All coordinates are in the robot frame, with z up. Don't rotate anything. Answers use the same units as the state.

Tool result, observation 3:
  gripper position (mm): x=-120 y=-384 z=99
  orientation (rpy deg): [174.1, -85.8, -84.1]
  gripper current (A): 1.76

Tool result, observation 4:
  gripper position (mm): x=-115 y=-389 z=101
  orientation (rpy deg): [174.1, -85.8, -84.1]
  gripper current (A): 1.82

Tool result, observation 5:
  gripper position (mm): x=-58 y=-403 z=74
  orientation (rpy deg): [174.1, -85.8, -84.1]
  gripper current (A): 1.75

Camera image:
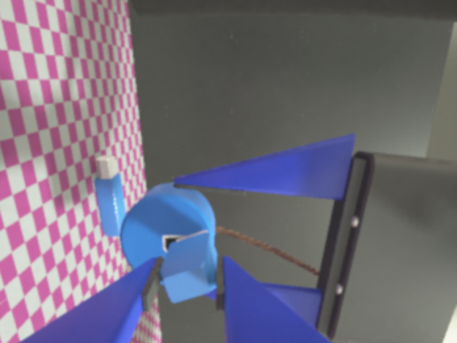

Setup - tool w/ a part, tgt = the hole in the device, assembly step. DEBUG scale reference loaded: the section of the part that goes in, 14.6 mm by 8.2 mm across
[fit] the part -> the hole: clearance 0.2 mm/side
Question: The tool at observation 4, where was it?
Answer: x=-115 y=-389 z=101
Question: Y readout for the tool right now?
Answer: -403
